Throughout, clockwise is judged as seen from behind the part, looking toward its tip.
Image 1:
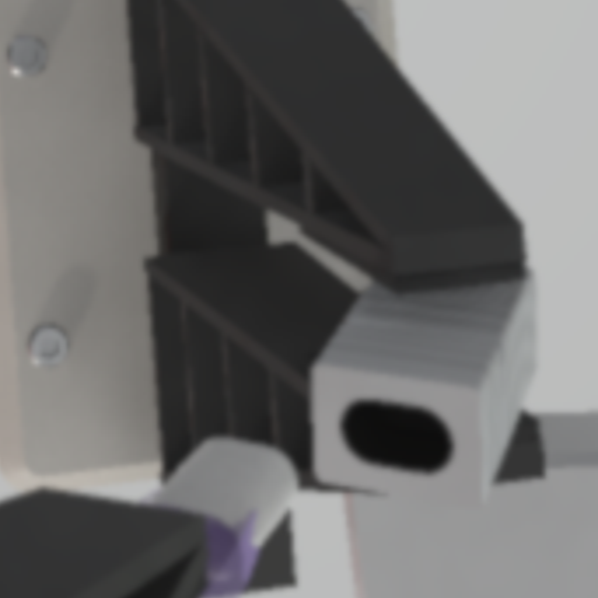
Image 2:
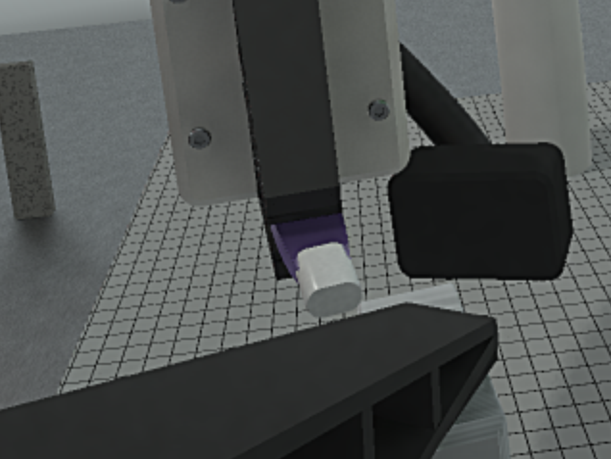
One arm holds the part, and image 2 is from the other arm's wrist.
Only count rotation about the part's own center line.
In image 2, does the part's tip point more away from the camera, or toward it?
Toward
